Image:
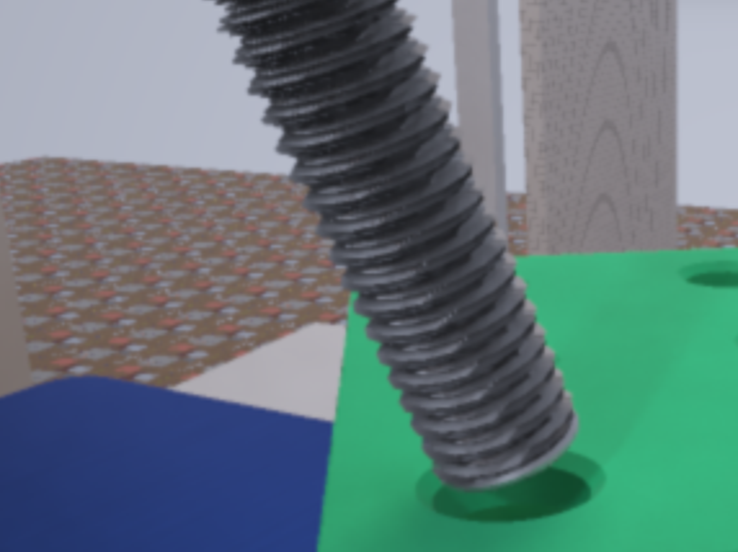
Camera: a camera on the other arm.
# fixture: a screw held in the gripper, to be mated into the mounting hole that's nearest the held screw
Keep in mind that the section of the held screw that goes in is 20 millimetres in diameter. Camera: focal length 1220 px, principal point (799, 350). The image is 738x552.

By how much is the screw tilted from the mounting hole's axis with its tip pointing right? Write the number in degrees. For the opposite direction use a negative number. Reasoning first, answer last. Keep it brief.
Tip at (510, 449)
50 mm back along its center line: (347, 85)
If it were straight, that would be at (492, 55)
The difference has a component of 144.8 px left
At about 9.13 px/mm, that's 144.8 / 9.13 = 15.9 mm
Its top leans asin(15.9 / 50) = 19° that way, so its tip points right
Answer: 19
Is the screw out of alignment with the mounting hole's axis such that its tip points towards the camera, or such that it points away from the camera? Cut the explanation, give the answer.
Away
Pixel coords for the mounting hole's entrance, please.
(512, 481)
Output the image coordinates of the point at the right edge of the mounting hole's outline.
(590, 476)
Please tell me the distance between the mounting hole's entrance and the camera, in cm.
16.5 cm
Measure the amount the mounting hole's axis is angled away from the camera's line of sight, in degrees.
66°
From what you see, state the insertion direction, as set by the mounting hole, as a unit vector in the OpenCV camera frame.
[-0.03, 0.95, 0.30]
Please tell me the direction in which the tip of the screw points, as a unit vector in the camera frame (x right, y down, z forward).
[0.25, 0.85, 0.47]
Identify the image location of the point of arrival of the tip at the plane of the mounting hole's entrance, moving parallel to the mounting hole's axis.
(511, 481)
